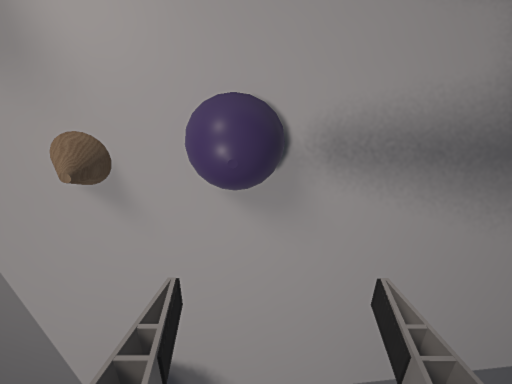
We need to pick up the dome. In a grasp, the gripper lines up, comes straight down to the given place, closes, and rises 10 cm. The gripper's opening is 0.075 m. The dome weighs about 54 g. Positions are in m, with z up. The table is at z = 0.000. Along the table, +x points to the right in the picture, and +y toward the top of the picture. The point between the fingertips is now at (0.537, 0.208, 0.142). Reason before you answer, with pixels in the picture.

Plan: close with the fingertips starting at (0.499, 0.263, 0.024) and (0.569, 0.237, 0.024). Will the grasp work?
Open fingertips: (203, 70) and (321, 113)
Their height above the table: 0.024 m
Way in: clear.
Between the pads: nothing. They close 0.014 m to the side of it.
Answer: No.
